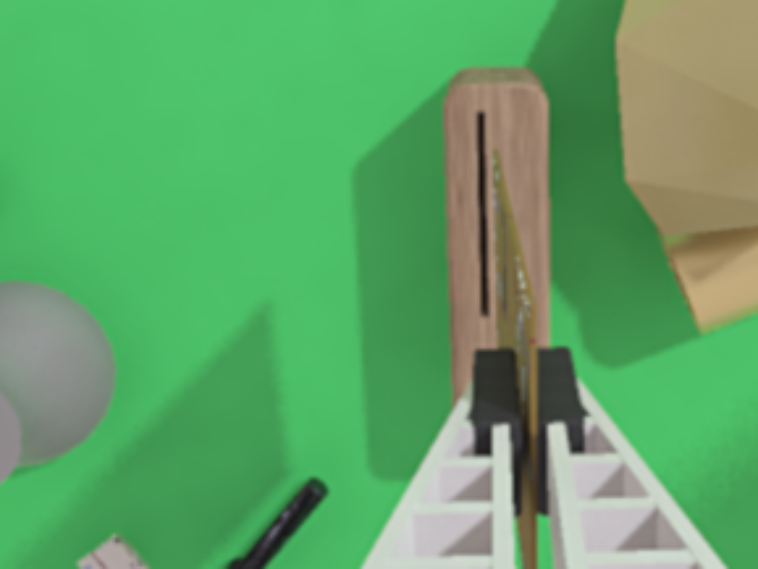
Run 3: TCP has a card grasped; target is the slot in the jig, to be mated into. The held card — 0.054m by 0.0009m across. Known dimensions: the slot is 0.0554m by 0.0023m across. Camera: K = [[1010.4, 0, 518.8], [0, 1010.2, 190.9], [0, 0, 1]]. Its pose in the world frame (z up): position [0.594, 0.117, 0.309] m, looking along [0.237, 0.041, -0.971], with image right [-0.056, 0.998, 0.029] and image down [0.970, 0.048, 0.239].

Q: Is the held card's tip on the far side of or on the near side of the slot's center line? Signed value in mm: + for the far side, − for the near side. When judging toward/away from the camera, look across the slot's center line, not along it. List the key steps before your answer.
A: Leading end at (497,266), slot at (482,217)
Gap along the axis ≈ 41.5 mm
Pushed straight in, it lands at (496,217)
Its miss has a component of 0.1 px to the near side
Scale that way ≈ 3.7 px/mm
Offset = 0.1 / 3.7 = 0.0 mm
So: 0.0

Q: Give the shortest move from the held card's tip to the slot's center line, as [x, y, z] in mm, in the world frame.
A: [0.2, -3.5, 0.0]

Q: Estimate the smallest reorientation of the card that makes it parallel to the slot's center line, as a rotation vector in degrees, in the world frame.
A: [3, -3, 0]

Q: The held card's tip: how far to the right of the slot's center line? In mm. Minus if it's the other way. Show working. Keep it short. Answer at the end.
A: Leading end at (497,266), slot at (482,217)
Gap along the axis ≈ 41.5 mm
Pushed straight in, it lands at (496,217)
Its miss has a component of 13.3 px right
Scale that way ≈ 3.84 px/mm
Offset = 13.3 / 3.84 = 3.5 mm
So: 3.5

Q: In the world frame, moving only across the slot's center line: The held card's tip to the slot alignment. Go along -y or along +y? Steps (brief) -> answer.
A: Move right ≈ -3.5 mm, along [-0.05, 1.00, 0.00]
Move to the far side ≈ 0.0 mm, along [1.00, 0.05, 0.00]
y: -3.5 × 1.0 + 0.0 × 0.05 = -3.5 mm
So: -y

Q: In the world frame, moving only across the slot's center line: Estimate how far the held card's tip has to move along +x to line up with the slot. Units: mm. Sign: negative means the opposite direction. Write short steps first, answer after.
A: Move right ≈ -3.5 mm, along [-0.05, 1.00, 0.00]
Move to the far side ≈ 0.0 mm, along [1.00, 0.05, 0.00]
x: -3.5 × -0.05 + 0.0 × 1.0 = 0.2 mm
So: 0.2

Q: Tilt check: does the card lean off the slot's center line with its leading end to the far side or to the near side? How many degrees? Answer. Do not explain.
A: near side, 3 degrees

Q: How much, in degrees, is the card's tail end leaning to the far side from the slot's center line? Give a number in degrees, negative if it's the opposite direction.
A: 3

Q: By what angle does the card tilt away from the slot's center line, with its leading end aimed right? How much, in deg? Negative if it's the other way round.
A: -3

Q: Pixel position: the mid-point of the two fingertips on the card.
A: (522,388)

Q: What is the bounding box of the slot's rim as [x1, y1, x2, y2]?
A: [475, 112, 489, 317]

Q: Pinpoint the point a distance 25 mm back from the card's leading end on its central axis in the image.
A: (504,311)

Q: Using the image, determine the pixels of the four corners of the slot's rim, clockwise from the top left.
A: (475,112), (484,112), (489,317), (480,317)

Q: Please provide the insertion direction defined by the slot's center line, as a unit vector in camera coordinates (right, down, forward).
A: [-0.03, -0.24, 0.97]

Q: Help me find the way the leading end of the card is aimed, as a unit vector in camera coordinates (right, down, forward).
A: [-0.08, -0.29, 0.96]

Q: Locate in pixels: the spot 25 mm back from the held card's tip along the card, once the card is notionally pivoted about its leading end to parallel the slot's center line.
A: (498,306)

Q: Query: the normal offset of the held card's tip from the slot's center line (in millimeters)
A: 3.5 mm
